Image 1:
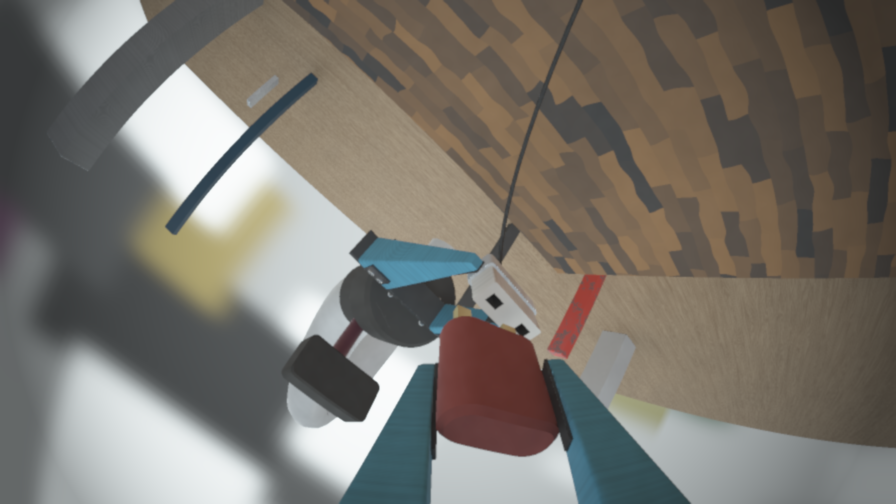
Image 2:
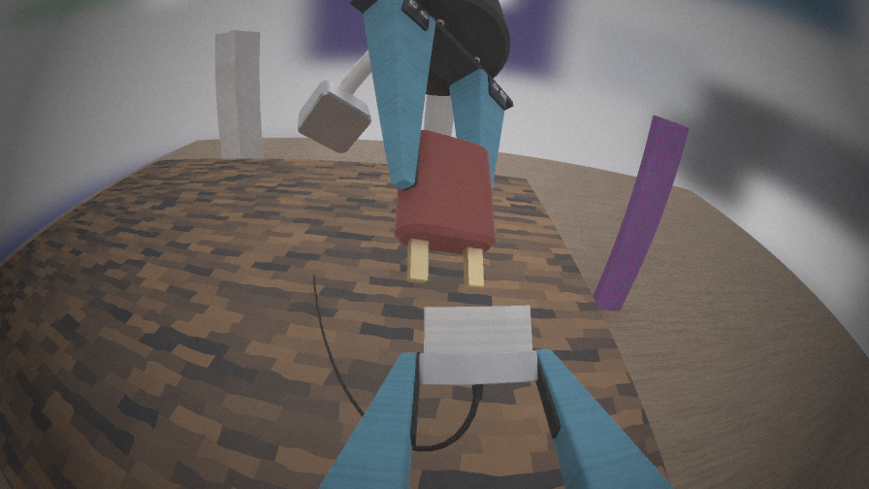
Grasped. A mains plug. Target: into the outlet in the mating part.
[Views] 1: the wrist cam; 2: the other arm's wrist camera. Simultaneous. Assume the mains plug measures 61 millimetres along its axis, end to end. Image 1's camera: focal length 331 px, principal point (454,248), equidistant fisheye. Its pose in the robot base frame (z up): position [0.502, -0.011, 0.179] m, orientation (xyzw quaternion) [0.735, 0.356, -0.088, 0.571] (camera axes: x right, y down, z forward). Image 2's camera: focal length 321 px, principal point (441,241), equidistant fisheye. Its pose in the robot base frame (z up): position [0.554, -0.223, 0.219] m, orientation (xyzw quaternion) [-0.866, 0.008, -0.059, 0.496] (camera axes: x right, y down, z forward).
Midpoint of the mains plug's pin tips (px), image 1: (484,319)
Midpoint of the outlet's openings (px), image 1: (508,316)
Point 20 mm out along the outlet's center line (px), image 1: (515,344)
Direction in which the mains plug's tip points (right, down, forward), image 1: [-0.01, -0.40, 0.92]
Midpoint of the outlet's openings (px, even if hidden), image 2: (476,309)
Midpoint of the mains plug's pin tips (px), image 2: (446,285)
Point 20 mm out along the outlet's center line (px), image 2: (474,258)
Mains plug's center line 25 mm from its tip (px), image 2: (446,221)
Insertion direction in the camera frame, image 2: [0.00, 0.93, -0.38]
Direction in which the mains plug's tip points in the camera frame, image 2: [0.00, 0.93, -0.38]
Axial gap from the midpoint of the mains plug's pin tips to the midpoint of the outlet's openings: 0.008 m
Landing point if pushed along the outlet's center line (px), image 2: (446,307)
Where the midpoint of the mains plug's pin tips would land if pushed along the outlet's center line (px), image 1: (483,309)
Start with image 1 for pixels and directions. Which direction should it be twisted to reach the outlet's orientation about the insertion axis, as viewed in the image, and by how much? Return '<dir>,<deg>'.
clockwise,23
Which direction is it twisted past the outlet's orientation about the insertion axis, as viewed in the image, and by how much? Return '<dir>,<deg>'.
counterclockwise,23
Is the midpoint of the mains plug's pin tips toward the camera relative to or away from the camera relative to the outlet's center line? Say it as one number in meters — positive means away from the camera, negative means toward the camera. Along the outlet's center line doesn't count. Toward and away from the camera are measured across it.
-0.007
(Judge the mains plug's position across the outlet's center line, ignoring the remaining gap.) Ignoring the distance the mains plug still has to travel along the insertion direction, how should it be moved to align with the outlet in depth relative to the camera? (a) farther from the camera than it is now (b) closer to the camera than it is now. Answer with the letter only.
a
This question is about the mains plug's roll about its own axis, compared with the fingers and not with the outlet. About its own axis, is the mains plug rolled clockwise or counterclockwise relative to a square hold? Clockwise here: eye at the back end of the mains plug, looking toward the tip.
Clockwise
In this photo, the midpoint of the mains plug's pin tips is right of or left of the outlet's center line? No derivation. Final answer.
Left
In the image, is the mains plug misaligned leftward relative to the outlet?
Yes
